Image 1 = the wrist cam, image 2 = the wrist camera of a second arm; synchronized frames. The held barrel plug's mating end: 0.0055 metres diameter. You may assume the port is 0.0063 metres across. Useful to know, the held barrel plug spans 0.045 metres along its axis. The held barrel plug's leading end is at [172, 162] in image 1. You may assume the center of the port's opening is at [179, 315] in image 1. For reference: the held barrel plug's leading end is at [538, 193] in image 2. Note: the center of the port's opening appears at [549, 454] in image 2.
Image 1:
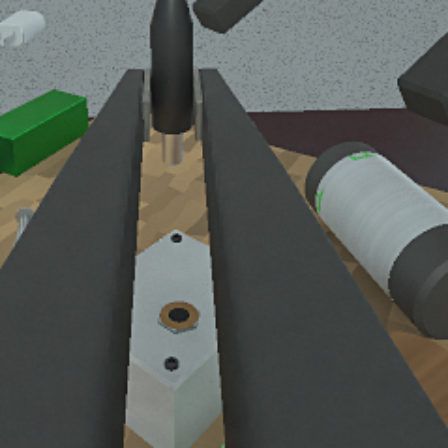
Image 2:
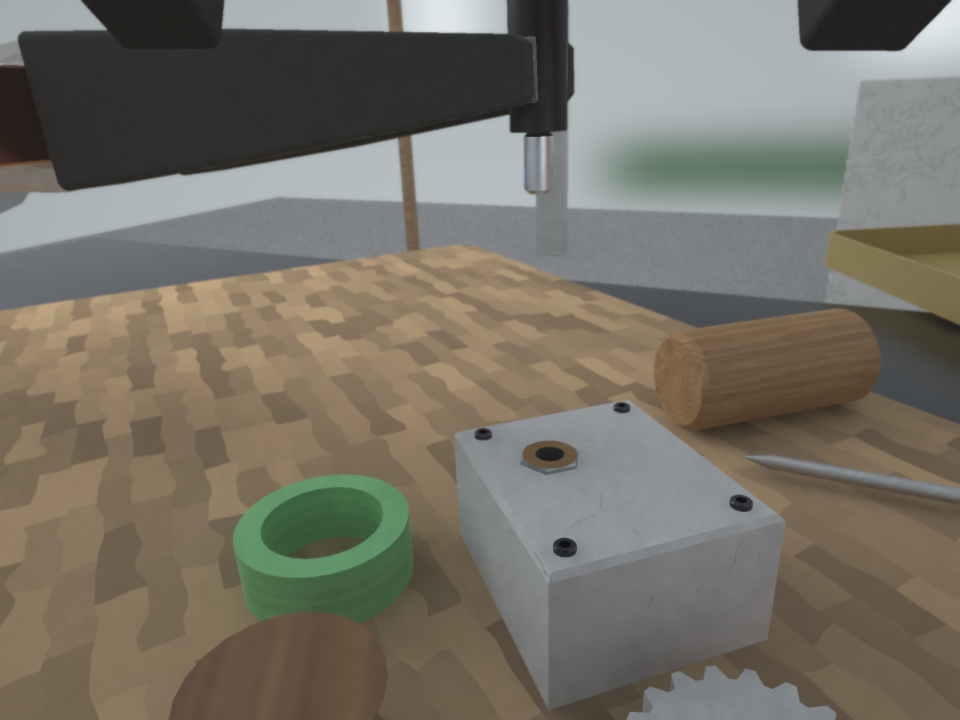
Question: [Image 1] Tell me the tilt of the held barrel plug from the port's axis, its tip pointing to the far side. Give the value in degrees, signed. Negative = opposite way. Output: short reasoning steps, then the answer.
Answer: If it were straight, the held barrel plug would be seen about 60° from end-on
It's seen about 60° from end-on
Its tail end leans 60 - 60 = 0°
So: 0
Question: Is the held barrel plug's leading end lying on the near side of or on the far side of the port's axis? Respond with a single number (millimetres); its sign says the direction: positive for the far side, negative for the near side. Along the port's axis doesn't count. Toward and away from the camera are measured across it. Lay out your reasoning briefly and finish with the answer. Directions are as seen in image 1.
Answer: Image 1: tip at [172, 162], port at [179, 315]
Image 2: tip at [538, 193], port at [549, 454]
Let g be the gap along the axis, d the offset away from image 1's camera, and s the offset to the right in image 1
s ≈ -1.6 mm
In image 1 it looks 37.8 mm out along the axis: 0.73 g + 0.68 d = 37.8
In image 2 it looks 48.4 mm out along the axis: 0.87 g - 0.21 d - 0.45 s = 48.4
Solving: g = 54.2 mm, d = -2.6 mm
So: -2.6
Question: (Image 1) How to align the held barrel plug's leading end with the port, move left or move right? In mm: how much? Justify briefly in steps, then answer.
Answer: Tip at [172, 162], port at [179, 315]
Gap along the axis ≈ 54.1 mm
Pushed straight in, it lands at [173, 322]
Its miss has a component of 5.5 px left
Scale that way ≈ 3.35 px/mm
Offset = 5.5 / 3.35 = 1.6 mm
So: Right, 1.6 mm
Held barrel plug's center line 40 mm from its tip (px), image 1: [171, 16]
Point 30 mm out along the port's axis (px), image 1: [178, 232]
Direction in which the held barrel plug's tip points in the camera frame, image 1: [0.01, 0.92, 0.39]
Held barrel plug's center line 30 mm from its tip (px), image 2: [537, 13]
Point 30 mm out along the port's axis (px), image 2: [549, 320]
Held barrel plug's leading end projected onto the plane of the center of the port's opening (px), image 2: [540, 447]
